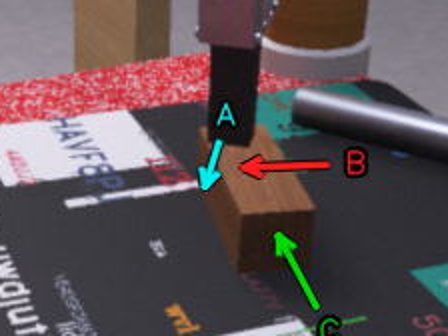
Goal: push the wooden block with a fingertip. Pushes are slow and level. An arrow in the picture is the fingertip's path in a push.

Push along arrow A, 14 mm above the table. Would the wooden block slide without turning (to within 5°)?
No
